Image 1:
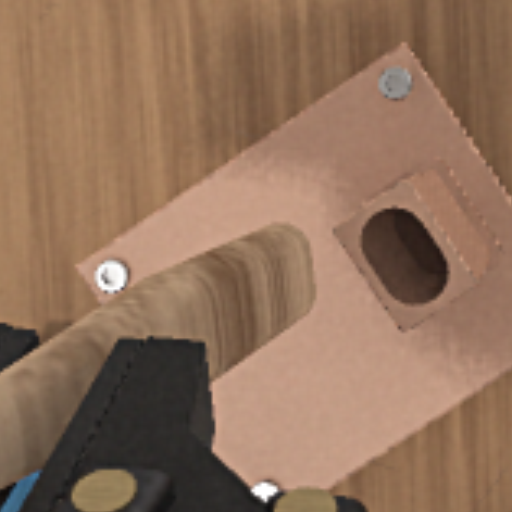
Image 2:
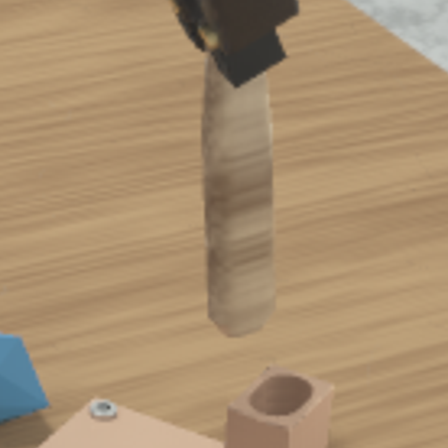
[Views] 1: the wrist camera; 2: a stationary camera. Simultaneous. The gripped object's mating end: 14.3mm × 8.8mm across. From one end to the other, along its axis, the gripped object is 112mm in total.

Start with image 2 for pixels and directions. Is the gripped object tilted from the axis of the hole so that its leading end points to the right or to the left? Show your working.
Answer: Leading end at (242, 329)
30 mm back along its center line: (238, 191)
If it were straight, that would be at (253, 195)
The difference has a component of 15.7 px to the left
At about 5.23 px/mm, that's 15.7 / 5.23 = 3.0 mm
Its back end leans asin(3.0 / 30) = 6° that way, so its leading end points to the right
Answer: right
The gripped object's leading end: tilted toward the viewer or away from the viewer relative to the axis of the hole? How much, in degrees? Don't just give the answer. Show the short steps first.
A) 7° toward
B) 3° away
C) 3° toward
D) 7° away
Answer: If it were straight, the gripped object would be seen about 59° from end-on
It's seen about 62° from end-on
Its back end leans 62 - 59 = 3° away from the viewer, so its leading end points toward the viewer
Answer: C
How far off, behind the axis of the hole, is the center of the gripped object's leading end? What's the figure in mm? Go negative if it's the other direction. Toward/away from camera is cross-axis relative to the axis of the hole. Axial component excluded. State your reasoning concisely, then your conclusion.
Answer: Leading end at (242, 329), hole at (281, 395)
Gap along the axis ≈ 6.5 mm
Pushed straight in, it lands at (240, 357)
Its miss has a component of 34.4 px away from the viewer
Scale that way ≈ 2.72 px/mm
Offset = 34.4 / 2.72 = 12.6 mm
Answer: 12.6
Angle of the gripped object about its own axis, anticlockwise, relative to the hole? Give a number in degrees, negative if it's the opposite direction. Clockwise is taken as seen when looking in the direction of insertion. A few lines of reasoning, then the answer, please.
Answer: Across its leading end, its midline runs from (224, 335) to (260, 323)
Matched to the hole, that would run from (232, 338) to (252, 320)
So it's rolled about 29° clockwise
Answer: -29
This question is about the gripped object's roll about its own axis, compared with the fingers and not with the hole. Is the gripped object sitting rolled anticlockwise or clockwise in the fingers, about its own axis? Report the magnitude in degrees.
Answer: 10° anticlockwise
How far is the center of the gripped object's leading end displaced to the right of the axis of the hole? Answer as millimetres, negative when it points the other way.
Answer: -8.7
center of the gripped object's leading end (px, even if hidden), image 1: (293, 267)
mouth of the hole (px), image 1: (404, 256)
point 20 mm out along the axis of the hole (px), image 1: (384, 274)
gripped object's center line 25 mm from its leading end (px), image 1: (227, 304)
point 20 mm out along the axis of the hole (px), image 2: (289, 307)
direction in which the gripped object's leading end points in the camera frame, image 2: [0.02, 0.89, 0.46]
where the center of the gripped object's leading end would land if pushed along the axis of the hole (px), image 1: (302, 261)
